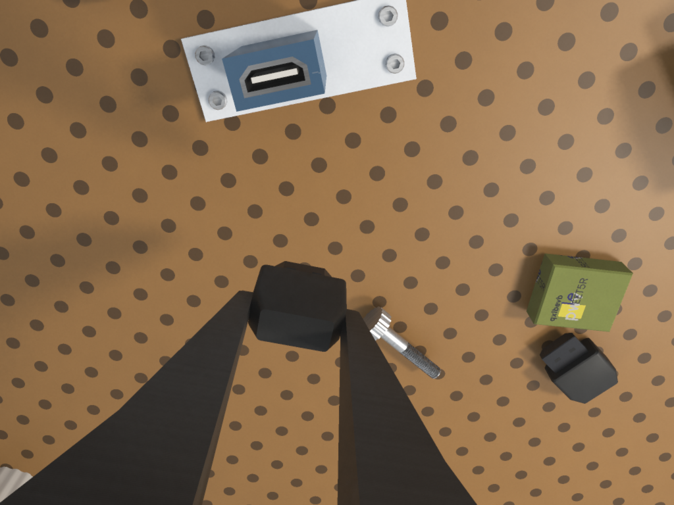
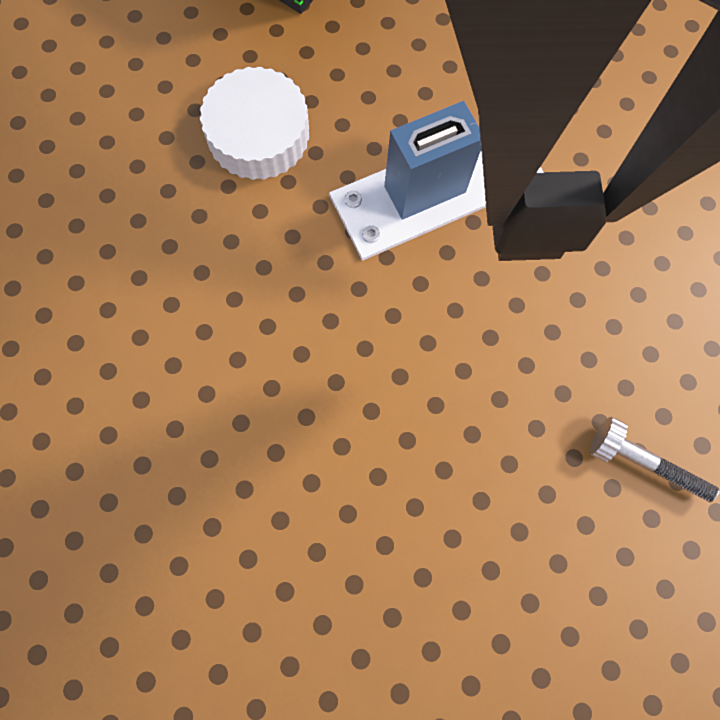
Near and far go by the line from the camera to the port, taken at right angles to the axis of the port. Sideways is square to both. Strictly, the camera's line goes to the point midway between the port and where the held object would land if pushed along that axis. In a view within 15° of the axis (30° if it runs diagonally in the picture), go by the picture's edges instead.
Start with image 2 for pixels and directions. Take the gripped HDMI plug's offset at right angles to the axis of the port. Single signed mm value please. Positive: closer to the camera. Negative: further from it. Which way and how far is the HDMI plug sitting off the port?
31.6
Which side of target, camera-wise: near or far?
Near.
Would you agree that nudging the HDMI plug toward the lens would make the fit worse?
Yes
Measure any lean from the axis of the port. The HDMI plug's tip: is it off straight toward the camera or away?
Toward, by 2°.
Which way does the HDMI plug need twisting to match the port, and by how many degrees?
Counterclockwise, 23°
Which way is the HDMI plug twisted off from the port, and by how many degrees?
Clockwise, 23°
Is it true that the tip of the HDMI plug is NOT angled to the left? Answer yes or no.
yes
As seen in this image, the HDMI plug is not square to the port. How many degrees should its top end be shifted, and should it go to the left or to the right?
2 degrees, to the right
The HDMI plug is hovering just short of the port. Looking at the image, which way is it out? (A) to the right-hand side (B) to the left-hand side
A
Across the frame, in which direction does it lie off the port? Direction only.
right
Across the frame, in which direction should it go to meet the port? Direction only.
left
